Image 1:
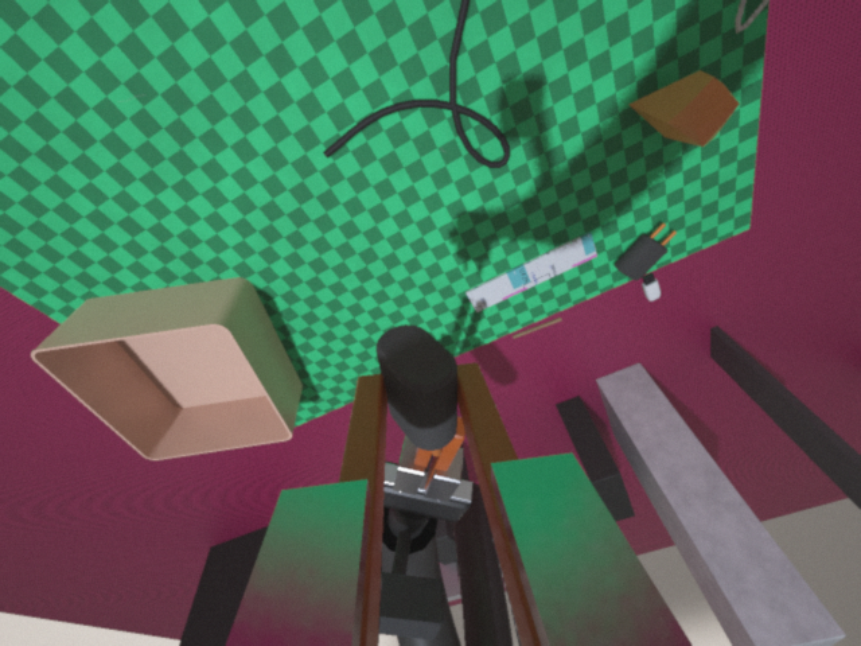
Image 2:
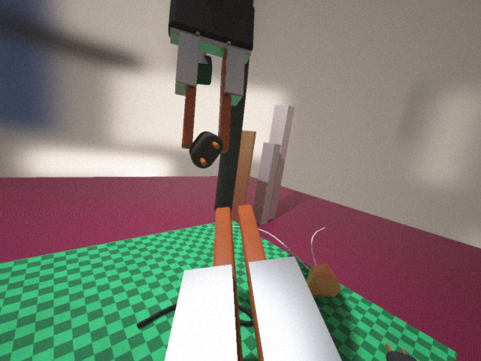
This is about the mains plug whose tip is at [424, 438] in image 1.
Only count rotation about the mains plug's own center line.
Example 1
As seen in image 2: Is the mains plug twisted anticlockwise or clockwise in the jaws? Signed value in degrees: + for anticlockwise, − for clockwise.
-30
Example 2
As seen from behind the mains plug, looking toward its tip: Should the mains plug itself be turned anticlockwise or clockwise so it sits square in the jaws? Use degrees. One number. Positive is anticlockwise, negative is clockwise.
-30
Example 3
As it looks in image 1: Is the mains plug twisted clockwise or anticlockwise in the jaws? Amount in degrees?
Anticlockwise, 30°
